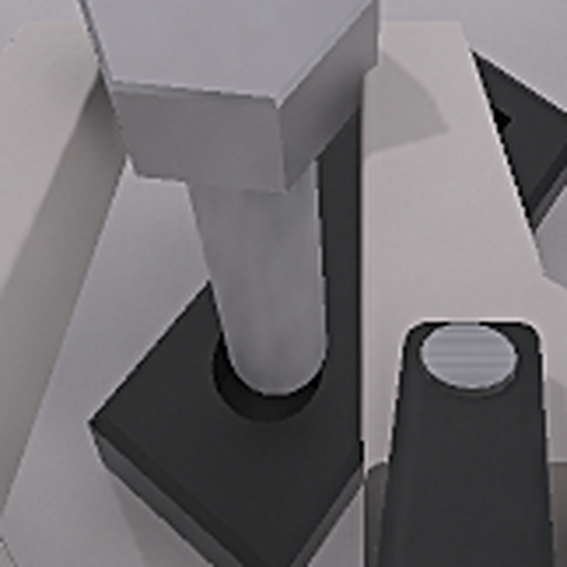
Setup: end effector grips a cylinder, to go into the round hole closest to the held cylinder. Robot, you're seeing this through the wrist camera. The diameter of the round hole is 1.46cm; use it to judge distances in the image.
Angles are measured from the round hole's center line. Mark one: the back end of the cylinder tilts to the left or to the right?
left

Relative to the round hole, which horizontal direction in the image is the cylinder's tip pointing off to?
Right

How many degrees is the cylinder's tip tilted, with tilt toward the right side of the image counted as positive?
4°

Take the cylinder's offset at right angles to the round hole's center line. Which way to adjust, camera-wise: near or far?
Far.

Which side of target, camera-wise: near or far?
Near.

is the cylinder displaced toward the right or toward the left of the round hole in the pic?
toward the right

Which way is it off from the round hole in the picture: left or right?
Right
